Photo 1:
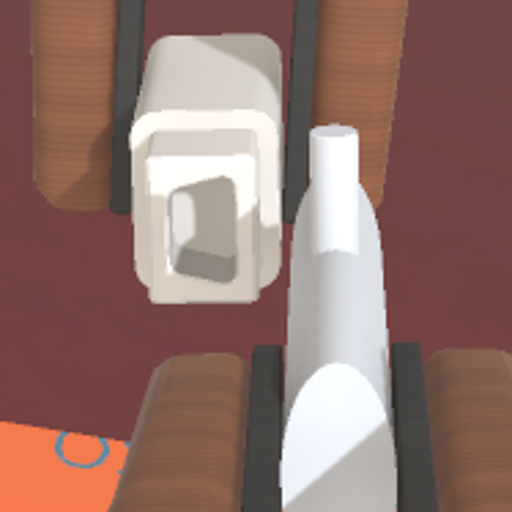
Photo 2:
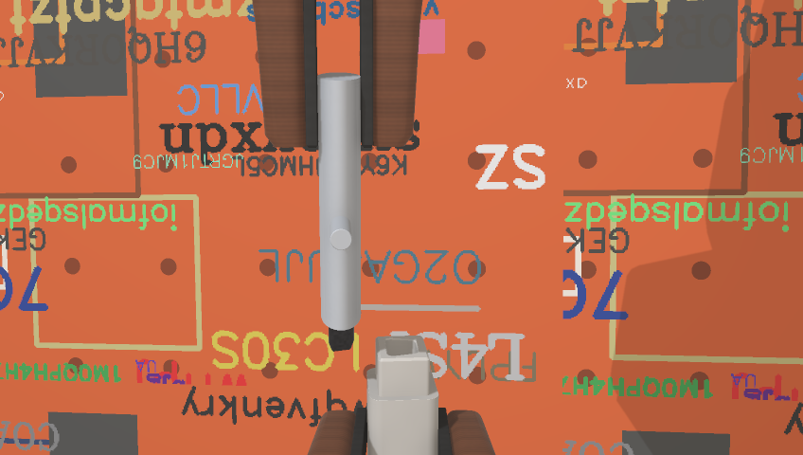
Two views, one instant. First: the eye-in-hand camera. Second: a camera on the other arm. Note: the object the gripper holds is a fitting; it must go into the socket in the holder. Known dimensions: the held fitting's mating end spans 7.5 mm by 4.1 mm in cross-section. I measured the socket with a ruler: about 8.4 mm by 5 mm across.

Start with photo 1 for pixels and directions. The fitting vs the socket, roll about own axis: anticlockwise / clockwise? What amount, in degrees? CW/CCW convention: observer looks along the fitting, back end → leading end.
0.0°
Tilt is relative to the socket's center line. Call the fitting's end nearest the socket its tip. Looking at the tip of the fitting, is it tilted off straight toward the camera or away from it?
Away
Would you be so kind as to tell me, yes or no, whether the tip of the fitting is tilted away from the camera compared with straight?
Yes
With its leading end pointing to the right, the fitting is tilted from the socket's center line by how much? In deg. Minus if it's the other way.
0.4
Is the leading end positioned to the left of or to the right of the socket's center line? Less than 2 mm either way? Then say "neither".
Right
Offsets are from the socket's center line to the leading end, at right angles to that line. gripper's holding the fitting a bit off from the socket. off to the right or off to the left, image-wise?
to the right
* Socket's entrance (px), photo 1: [201, 231]
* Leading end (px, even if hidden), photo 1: [336, 240]
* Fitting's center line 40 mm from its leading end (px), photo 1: [338, 454]
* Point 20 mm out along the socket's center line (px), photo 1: [187, 343]
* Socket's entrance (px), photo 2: [401, 346]
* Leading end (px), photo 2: [341, 344]
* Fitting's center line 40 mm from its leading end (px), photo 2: [339, 103]
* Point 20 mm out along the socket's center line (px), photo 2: [401, 228]
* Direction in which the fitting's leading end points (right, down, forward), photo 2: [-0.01, 0.97, 0.26]
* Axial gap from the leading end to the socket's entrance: 0.03 cm
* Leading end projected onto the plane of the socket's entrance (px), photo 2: [341, 346]
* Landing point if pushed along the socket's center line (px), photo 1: [336, 239]
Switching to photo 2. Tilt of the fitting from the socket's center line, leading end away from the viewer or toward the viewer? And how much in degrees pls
Away, 3.8°
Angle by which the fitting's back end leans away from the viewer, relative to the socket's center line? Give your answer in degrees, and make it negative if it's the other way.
-3.8
